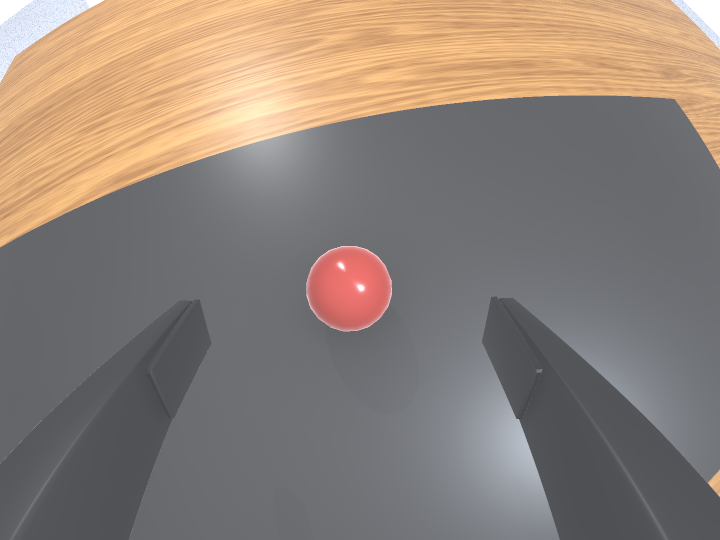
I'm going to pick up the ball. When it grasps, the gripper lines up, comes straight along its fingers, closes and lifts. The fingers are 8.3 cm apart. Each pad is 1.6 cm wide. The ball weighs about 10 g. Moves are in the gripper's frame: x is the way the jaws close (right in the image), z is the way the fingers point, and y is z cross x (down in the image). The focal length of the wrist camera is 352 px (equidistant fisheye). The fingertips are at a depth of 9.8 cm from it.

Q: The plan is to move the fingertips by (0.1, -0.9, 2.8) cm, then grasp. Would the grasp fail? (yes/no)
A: yes
